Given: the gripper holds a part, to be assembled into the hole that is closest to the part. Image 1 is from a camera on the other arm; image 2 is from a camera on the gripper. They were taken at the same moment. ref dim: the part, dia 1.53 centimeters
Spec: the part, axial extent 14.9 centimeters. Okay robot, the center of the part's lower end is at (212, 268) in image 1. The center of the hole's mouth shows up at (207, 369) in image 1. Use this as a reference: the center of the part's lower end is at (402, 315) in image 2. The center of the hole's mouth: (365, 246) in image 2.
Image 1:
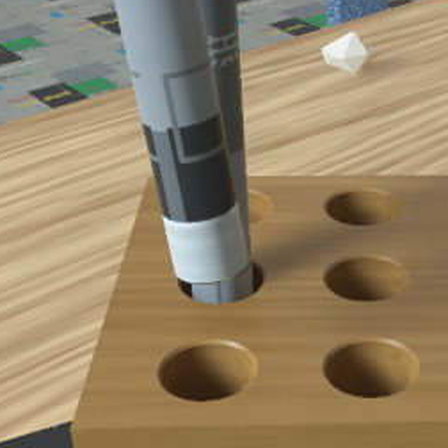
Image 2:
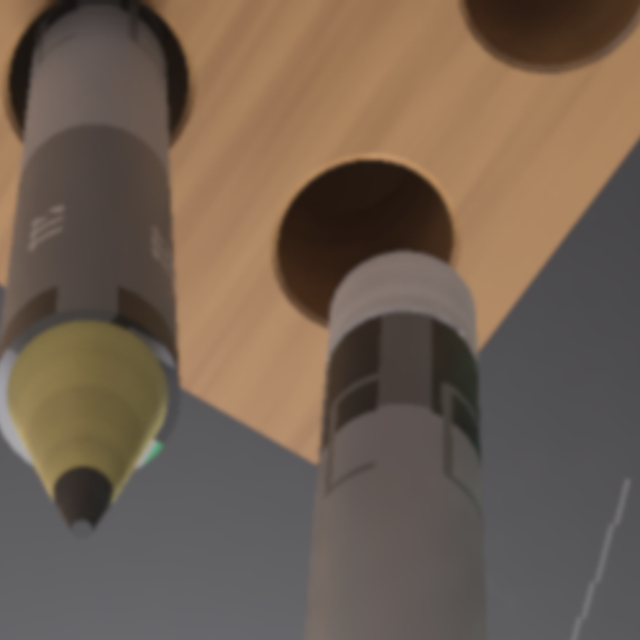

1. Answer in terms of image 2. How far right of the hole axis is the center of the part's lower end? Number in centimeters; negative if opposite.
+0.21
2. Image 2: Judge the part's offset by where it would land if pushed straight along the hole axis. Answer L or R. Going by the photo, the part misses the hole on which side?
R
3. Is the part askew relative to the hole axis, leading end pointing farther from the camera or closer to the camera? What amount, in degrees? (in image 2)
Closer, 2 degrees
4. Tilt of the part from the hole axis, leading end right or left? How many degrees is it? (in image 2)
Right, 7 degrees
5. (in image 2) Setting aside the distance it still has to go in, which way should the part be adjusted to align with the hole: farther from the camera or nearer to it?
Farther
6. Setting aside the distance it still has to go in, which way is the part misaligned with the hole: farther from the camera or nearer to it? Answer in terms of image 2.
Nearer
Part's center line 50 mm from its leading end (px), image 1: (165, 39)
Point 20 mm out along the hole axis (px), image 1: (201, 295)
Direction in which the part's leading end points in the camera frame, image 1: [0.08, 0.88, 0.48]
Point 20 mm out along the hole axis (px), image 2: (381, 311)
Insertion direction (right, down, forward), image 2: [0.04, -0.52, 0.86]
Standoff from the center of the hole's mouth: 2.69 cm
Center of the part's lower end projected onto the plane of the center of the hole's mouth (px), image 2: (379, 226)
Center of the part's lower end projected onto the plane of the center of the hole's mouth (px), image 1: (220, 369)
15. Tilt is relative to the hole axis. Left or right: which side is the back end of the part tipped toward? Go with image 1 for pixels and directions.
Left
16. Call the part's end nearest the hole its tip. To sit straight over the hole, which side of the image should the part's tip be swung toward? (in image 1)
Left
